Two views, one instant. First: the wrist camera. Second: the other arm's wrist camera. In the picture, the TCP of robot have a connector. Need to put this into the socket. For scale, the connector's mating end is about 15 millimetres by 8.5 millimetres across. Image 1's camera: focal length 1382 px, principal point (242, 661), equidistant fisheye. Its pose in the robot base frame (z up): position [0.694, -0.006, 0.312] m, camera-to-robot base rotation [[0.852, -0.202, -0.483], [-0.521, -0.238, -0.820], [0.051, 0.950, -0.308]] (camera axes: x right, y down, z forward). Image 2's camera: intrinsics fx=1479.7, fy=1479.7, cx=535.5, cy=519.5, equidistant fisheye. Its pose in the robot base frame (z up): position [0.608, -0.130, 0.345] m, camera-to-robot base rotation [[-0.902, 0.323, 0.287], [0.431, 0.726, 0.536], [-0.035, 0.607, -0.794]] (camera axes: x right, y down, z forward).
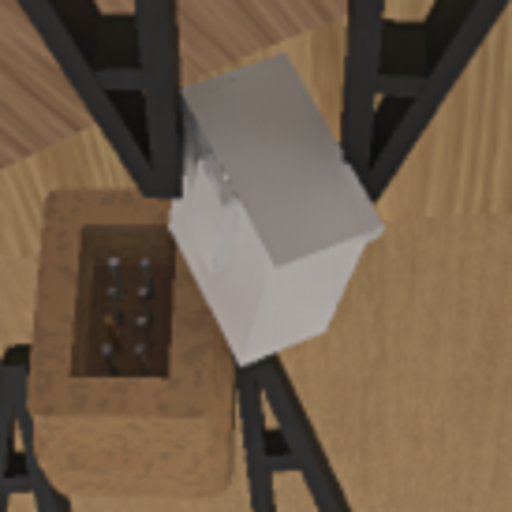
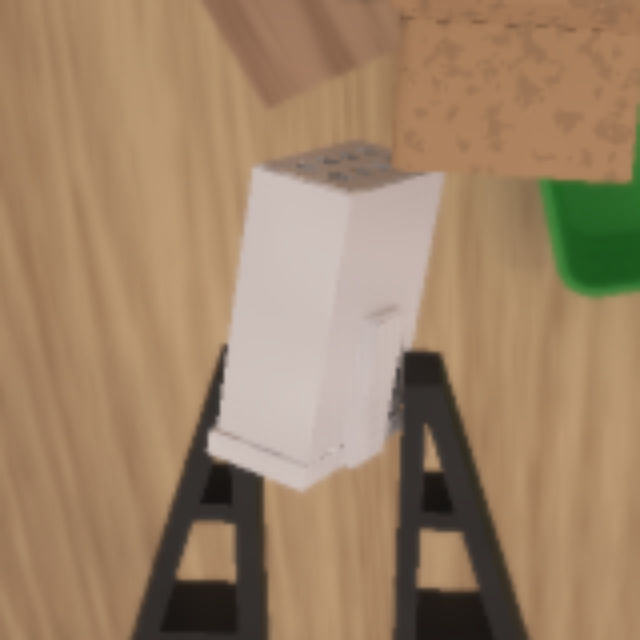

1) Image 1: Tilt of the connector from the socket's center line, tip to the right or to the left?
Left
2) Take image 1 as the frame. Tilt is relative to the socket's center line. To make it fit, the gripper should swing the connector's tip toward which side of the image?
Right
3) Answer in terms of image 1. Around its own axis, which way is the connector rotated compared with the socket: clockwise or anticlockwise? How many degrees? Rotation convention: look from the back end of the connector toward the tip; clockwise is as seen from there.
Anticlockwise, 28.0°
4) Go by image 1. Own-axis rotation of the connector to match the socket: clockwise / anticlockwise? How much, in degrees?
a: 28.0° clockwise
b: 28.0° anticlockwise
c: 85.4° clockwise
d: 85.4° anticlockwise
a
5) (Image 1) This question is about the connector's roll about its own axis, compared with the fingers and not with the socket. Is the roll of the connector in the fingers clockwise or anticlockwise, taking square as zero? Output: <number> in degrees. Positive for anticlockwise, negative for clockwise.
27.9
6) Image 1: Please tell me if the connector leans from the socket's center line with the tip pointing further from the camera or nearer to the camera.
Further
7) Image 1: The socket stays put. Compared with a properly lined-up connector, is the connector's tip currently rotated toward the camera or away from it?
The tip is rotated 1.7° away from the camera.
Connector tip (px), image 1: (246, 279)
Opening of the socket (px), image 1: (124, 299)
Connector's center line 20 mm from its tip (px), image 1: (274, 178)
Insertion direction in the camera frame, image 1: [0.02, 0.15, 0.99]
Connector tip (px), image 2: (353, 163)
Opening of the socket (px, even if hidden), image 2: (504, 137)
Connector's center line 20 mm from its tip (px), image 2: (314, 399)
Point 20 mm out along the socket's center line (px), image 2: (486, 379)
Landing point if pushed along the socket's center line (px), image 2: (355, 127)
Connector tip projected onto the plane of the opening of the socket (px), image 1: (246, 292)
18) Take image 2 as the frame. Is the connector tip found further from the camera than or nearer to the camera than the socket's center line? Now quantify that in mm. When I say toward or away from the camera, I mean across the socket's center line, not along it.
Further, 0.8 mm
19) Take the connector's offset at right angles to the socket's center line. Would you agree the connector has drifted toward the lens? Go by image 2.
No
